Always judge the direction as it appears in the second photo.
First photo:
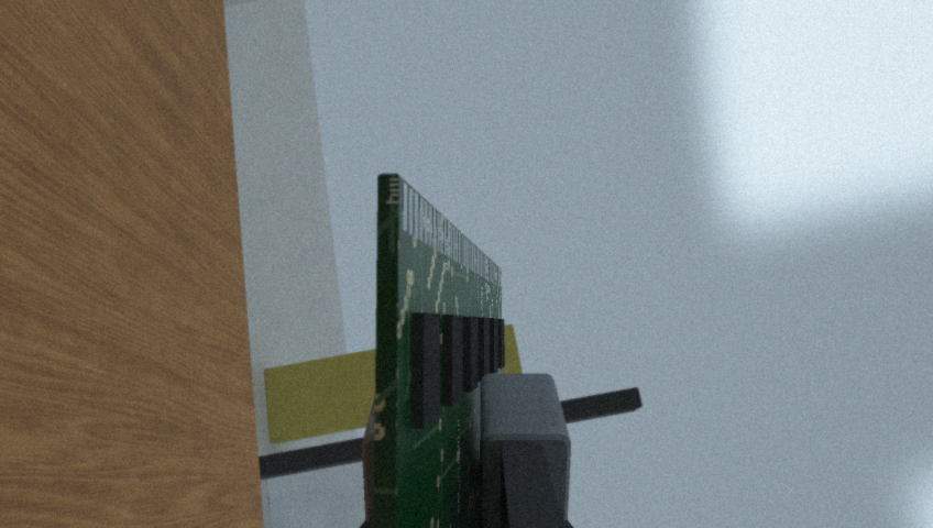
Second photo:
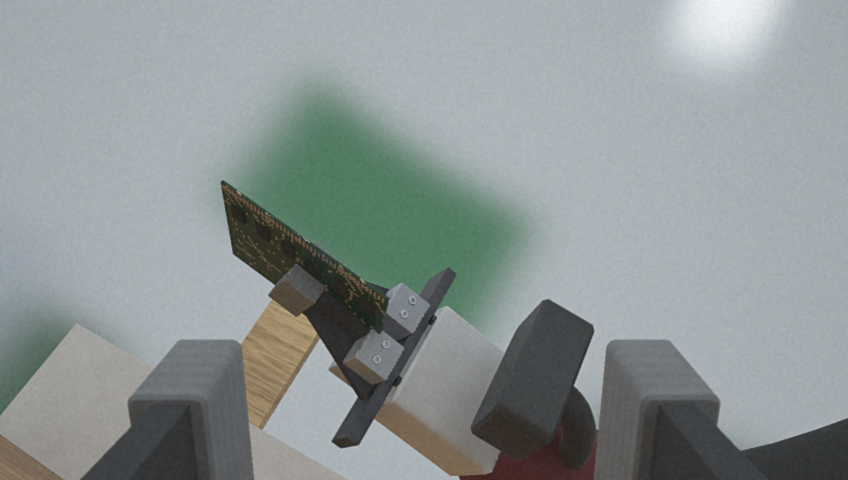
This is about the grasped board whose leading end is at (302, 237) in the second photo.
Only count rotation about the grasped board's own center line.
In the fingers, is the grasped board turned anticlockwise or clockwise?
clockwise

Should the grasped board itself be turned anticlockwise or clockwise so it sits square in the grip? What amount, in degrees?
8° anticlockwise
